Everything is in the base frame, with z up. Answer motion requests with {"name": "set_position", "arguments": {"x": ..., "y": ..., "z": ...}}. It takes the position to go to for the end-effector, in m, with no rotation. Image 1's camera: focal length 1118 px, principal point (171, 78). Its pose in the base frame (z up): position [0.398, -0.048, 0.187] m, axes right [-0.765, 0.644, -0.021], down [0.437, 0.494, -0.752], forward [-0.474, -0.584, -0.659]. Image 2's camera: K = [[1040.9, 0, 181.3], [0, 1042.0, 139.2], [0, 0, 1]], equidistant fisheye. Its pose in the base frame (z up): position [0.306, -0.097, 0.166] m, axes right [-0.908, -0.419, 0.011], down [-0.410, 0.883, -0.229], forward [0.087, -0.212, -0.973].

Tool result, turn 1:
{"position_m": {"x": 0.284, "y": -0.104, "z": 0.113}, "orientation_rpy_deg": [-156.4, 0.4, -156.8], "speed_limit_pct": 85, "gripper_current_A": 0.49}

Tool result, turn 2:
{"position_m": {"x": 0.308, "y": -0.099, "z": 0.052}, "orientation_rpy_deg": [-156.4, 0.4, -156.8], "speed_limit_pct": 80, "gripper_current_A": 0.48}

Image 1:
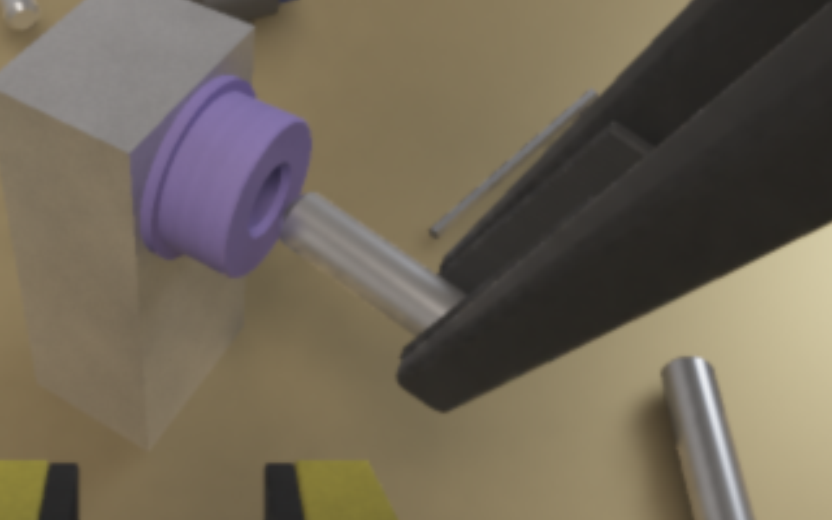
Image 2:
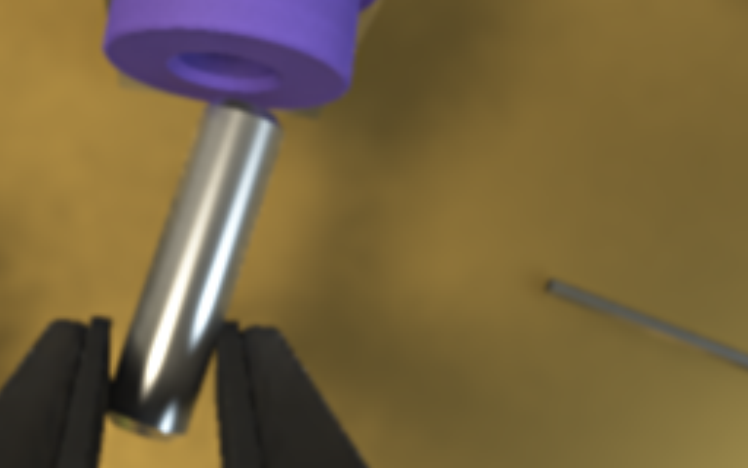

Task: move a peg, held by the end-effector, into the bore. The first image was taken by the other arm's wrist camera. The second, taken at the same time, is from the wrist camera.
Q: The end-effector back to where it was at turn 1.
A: {"name": "set_position", "arguments": {"x": 0.284, "y": -0.104, "z": 0.113}}

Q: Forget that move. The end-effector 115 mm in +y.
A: {"name": "set_position", "arguments": {"x": 0.308, "y": 0.016, "z": 0.052}}
